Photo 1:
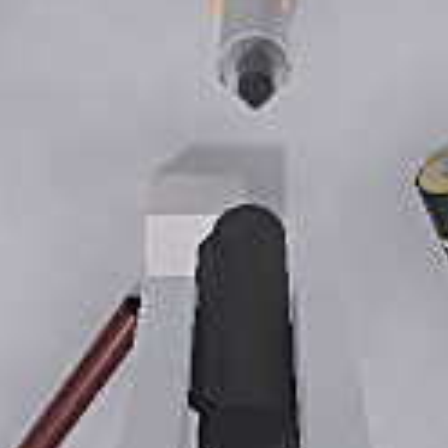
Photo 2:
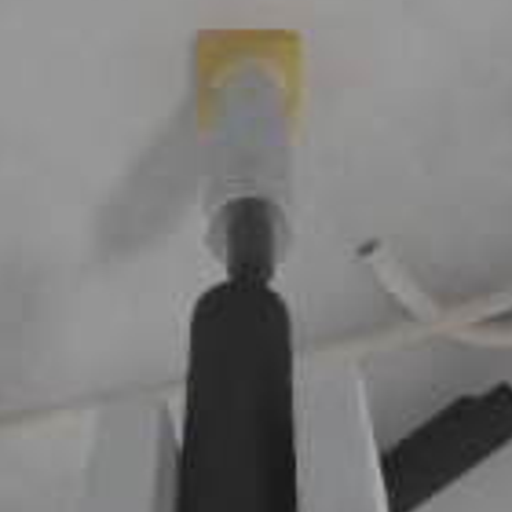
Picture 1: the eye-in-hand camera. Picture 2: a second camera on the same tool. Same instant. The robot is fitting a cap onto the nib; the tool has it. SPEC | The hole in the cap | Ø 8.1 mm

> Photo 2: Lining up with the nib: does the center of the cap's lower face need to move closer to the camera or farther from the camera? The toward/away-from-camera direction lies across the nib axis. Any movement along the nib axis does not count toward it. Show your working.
Photo 2: leading end at (240, 320), nib at (251, 299)
Photo 1: leading end at (248, 235), nib at (255, 103)
Let g be the gap along the axis, d the offset away from photo 2's camera, and s the offset to the right in photo 2
s ≈ -1.3 mm
In photo 2 it looks 2.2 mm out along the axis: 0.55 g + 0.83 d + 0.01 s = 2.2
In photo 1 it looks 18.7 mm out along the axis: 0.39 g - 0.9 d - 0.22 s = 18.7
Solving: g = 21.1 mm, d = -11.3 mm
Answer: Farther
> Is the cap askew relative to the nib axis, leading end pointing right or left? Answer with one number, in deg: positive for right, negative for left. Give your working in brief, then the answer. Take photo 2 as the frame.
Leading end at (240, 320)
20 mm back along its center line: (239, 440)
If it were straight, that would be at (240, 444)
The difference has a component of 0.6 px left
At about 10.92 px/mm, that's 0.6 / 10.92 = 0.1 mm
Its rear end leans asin(0.1 / 20) = 0° that way
Answer: 0
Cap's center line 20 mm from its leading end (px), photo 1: (248, 323)
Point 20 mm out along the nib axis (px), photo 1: (257, 159)
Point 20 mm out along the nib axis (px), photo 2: (252, 399)
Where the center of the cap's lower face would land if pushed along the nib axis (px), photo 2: (240, 221)
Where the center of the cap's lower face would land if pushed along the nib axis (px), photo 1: (248, 168)
